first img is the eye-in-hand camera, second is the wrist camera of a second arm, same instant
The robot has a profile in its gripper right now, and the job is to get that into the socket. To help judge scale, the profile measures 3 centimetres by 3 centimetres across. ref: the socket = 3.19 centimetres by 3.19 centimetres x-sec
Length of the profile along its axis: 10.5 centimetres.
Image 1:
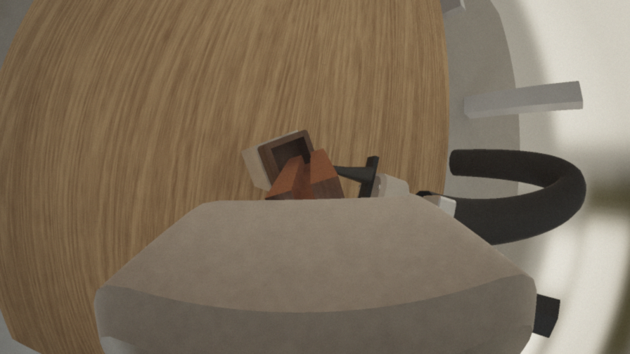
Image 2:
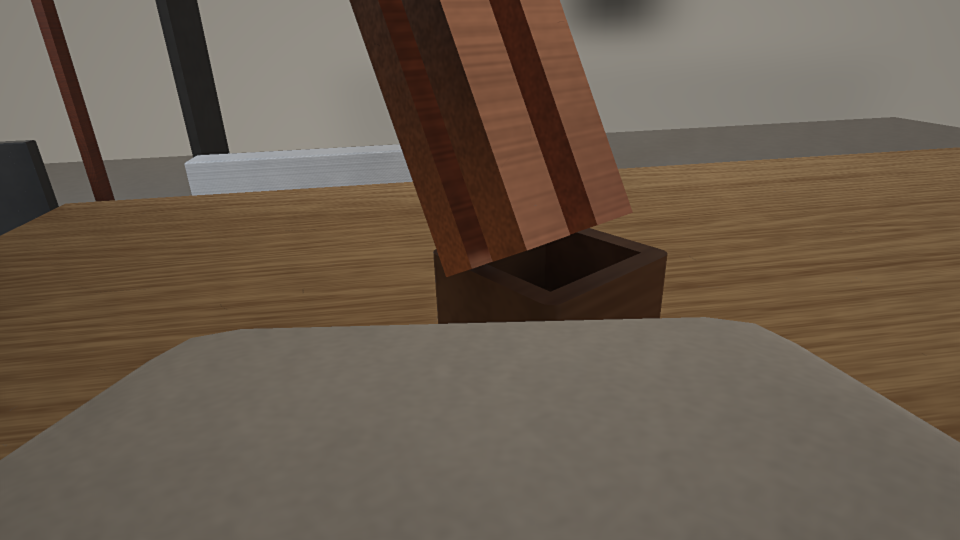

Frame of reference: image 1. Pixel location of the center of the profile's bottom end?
(311, 170)

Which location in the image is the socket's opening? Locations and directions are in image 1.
(294, 159)

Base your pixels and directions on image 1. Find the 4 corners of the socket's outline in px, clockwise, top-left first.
(270, 148), (303, 136), (315, 170), (284, 184)

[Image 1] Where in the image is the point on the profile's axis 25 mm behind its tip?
(311, 176)

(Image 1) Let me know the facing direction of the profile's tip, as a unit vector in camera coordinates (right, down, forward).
[-0.02, -0.22, 0.97]

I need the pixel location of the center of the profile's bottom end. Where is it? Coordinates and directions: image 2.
(536, 246)

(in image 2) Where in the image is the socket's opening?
(547, 251)

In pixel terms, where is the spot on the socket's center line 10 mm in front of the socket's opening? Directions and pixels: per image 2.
(548, 213)

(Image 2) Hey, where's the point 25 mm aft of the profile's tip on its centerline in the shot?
(498, 136)

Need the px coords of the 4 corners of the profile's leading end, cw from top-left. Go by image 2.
(446, 277), (542, 243), (632, 212), (527, 250)

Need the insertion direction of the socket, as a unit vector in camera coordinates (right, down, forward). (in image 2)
[0.03, 0.92, 0.40]

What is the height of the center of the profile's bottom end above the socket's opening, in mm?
7

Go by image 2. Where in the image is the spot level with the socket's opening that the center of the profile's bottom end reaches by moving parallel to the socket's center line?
(535, 277)

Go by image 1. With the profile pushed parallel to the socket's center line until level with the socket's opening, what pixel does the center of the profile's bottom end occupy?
(307, 170)

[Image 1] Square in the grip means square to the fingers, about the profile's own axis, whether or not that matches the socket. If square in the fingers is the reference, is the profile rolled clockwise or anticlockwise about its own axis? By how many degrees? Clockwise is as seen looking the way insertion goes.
16° anticlockwise

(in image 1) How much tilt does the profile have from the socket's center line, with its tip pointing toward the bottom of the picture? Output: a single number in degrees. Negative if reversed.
-10

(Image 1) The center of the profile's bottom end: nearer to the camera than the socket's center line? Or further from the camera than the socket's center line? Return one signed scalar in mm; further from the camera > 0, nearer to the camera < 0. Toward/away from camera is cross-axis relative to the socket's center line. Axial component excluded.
+13

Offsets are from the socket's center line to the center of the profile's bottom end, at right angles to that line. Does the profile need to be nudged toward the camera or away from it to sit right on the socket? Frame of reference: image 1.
Toward it

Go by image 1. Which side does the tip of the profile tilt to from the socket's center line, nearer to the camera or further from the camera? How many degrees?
27° further

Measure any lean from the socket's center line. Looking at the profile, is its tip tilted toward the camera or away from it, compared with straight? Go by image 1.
away

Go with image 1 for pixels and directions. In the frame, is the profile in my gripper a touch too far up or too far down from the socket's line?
down

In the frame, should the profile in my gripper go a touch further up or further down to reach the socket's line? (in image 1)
up

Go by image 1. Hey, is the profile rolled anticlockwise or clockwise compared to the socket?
clockwise

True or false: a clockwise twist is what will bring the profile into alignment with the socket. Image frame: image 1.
False

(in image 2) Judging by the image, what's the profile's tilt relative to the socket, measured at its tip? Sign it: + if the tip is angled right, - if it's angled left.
20°

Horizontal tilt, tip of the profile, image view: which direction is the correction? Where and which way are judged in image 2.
Left

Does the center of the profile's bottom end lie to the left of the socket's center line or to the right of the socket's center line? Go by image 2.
left

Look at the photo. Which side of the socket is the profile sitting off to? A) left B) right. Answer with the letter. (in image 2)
A

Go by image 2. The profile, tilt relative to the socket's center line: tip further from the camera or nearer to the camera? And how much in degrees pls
20° nearer

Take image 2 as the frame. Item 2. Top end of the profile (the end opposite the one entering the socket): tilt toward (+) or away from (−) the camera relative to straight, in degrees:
-20°
